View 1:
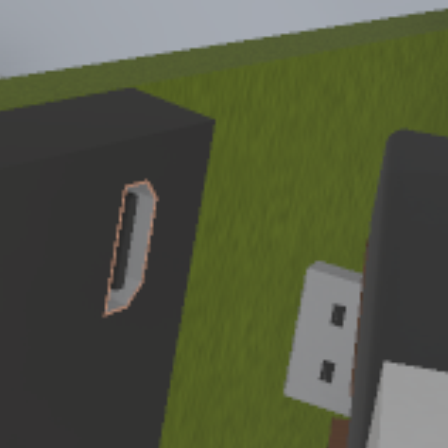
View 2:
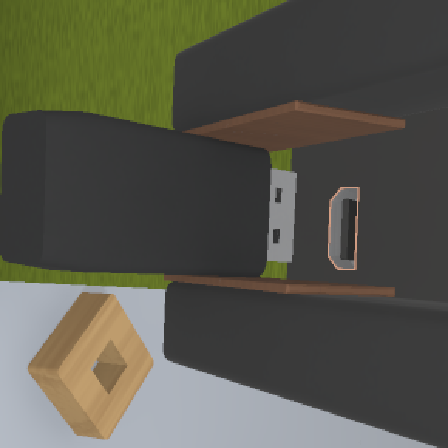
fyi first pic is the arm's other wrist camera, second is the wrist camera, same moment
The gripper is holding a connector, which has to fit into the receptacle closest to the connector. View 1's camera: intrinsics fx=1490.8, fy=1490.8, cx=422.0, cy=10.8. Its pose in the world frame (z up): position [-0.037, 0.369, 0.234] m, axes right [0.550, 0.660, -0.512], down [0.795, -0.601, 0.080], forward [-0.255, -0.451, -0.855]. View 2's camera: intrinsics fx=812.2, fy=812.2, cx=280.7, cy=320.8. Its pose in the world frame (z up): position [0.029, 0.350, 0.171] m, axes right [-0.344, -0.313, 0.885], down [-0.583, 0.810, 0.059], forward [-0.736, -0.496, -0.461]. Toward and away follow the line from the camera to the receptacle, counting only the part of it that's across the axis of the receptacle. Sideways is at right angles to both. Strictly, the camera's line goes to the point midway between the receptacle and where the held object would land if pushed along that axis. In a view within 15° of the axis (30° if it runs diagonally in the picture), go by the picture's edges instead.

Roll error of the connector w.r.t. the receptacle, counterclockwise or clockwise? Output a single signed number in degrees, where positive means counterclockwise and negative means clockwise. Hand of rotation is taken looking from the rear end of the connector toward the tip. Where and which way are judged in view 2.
-1
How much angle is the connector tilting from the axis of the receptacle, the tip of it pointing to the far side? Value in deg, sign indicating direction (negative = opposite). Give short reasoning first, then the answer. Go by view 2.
If it were straight, the connector would be seen about 28° from end-on
It's seen about 41° from end-on
Its rear end leans 41 - 28 = 13° to the far side, so its tip points to the near side
So: -13
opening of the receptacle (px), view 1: [132, 245]
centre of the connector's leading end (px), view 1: [302, 324]
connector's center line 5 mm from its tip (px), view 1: [347, 338]
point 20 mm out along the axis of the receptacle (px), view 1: [274, 311]
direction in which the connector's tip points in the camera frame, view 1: [-0.93, -0.23, 0.27]
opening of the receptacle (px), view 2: [342, 228]
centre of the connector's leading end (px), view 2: [284, 217]
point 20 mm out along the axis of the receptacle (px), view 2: [294, 219]
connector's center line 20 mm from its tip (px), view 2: [192, 207]
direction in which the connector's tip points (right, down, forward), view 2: [0.66, -0.02, 0.75]
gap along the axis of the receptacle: 23.7 mm
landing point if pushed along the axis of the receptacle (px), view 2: [343, 228]
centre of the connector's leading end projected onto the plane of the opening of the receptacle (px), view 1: [132, 245]
